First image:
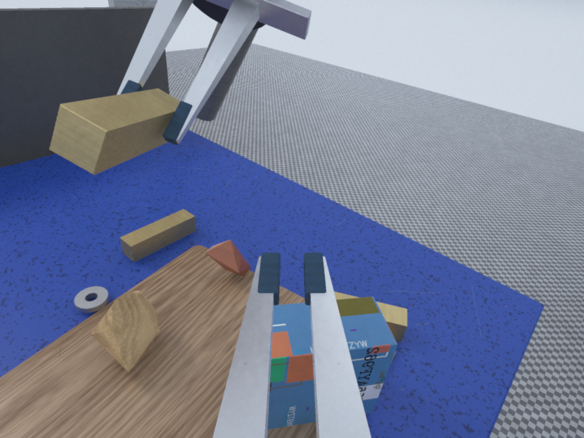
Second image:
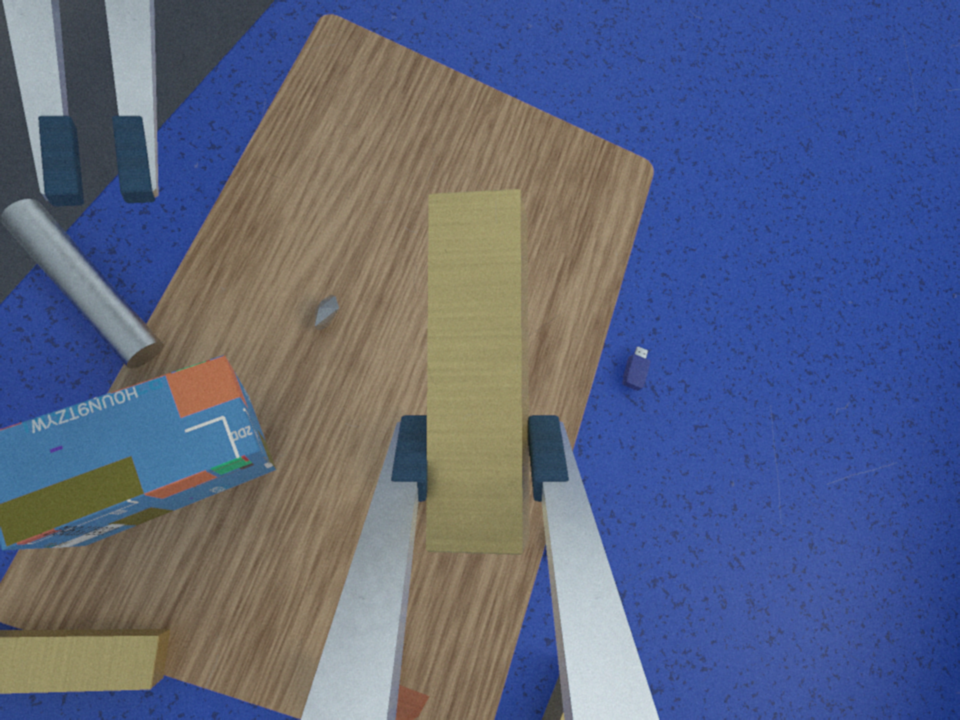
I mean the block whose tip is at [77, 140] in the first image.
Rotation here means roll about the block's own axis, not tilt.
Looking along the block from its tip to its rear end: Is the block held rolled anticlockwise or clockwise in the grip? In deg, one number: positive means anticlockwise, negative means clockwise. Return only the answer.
-9

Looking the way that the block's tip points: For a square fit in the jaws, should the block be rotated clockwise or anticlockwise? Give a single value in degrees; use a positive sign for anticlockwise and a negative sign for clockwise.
-9
